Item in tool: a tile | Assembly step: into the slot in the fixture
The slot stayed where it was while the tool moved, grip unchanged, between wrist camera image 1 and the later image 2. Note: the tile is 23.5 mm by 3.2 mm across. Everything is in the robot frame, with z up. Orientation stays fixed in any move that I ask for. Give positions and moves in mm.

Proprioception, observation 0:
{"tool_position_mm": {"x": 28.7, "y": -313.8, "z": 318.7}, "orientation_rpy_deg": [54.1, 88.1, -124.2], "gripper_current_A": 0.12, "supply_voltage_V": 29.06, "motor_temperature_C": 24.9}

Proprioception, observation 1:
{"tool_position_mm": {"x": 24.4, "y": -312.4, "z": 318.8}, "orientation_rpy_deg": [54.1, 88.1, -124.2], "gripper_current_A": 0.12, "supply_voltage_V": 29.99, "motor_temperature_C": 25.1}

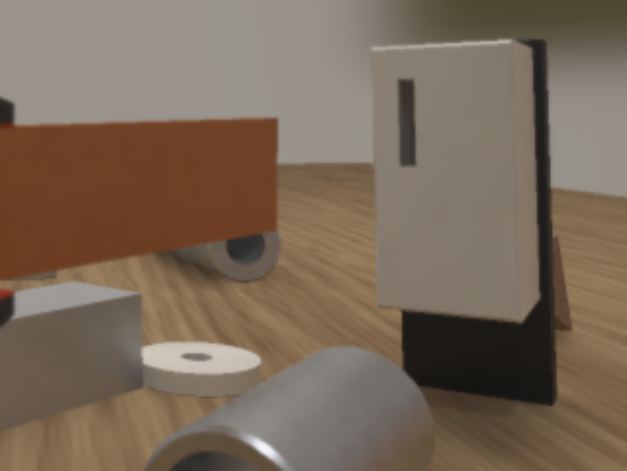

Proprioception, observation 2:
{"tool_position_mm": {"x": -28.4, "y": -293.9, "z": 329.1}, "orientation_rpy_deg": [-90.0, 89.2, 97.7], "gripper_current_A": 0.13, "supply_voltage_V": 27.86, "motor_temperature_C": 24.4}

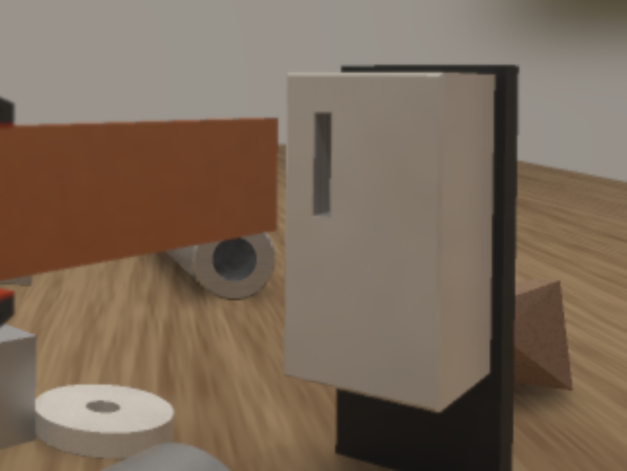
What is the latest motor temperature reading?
24.4 C

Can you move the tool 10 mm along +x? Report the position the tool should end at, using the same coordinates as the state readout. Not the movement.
{"x": -18.4, "y": -293.9, "z": 329.1}

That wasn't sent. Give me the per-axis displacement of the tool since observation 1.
{"x": -52.8, "y": 18.5, "z": 10.3}
